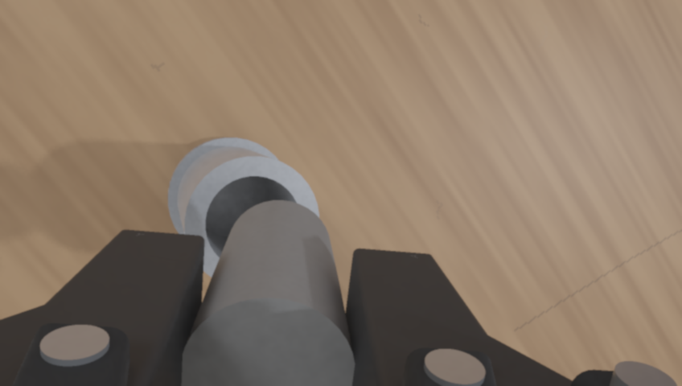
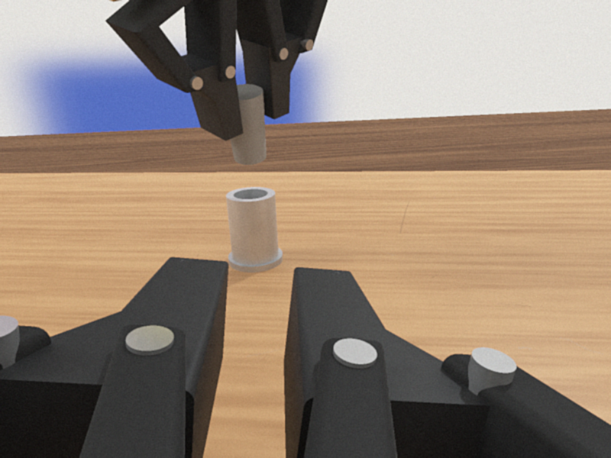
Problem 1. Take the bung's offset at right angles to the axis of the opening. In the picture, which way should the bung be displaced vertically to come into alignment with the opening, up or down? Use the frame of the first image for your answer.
Up

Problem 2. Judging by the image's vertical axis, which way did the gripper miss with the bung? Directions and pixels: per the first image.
Down

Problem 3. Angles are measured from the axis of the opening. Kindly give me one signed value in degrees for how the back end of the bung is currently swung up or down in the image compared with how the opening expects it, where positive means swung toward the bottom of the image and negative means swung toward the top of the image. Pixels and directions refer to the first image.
+12°

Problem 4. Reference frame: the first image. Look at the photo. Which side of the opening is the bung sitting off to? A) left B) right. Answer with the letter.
B

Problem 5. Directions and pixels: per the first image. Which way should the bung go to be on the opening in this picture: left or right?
left

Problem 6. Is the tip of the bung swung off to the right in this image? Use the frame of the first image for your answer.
Yes.

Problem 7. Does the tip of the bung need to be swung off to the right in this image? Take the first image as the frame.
No.
